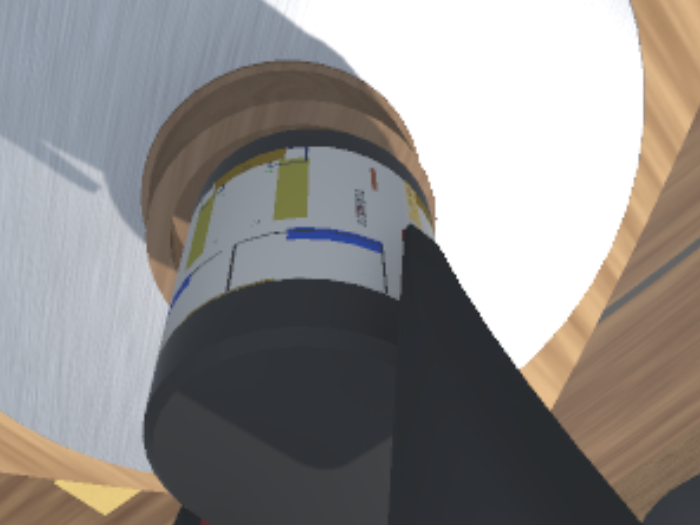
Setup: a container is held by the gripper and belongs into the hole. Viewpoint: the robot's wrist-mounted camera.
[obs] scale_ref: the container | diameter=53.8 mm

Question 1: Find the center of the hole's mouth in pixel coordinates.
(294, 239)
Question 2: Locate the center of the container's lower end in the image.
(312, 232)
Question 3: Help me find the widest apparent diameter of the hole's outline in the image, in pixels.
245 px
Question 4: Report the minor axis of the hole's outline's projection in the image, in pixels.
211 px
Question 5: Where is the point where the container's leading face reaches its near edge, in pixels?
(285, 135)
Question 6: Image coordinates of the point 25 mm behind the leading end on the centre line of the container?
(310, 300)
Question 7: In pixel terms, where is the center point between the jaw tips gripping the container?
(316, 350)
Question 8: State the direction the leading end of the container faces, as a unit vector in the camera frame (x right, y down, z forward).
[0.01, -0.60, 0.80]
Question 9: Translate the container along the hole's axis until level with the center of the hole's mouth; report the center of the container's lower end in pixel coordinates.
(309, 222)
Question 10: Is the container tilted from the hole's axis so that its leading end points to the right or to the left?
Right
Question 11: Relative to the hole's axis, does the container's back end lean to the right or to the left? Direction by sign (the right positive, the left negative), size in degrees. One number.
-10
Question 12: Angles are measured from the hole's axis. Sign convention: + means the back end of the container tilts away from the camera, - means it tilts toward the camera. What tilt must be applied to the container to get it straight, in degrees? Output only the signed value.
-2
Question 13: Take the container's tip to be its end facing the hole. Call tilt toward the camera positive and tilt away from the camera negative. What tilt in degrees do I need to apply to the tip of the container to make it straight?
-2°
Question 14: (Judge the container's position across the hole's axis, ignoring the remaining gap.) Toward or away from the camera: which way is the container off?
Toward the camera
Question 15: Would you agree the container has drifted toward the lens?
Yes
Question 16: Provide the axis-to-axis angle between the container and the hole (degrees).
10°
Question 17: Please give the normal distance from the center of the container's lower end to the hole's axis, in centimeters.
0.55 cm
